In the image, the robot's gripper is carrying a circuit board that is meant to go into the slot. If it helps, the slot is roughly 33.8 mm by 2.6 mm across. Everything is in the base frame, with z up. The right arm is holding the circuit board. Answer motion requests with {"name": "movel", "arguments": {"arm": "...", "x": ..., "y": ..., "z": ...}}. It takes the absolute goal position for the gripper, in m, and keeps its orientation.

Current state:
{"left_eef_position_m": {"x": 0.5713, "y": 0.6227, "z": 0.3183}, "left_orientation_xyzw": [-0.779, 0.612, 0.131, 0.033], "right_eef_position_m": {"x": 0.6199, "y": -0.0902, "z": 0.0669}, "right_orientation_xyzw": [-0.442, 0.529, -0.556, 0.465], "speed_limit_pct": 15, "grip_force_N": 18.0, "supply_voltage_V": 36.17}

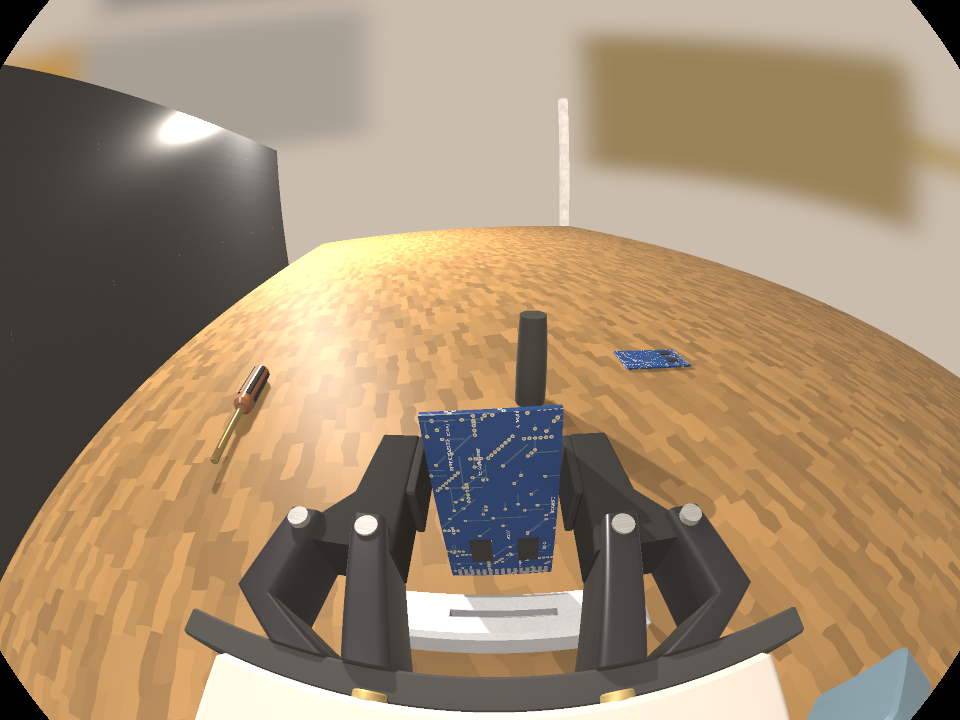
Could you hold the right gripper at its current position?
{"name": "movel", "arguments": {"arm": "right", "x": 0.6199, "y": -0.0902, "z": 0.0669}}
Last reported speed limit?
15%
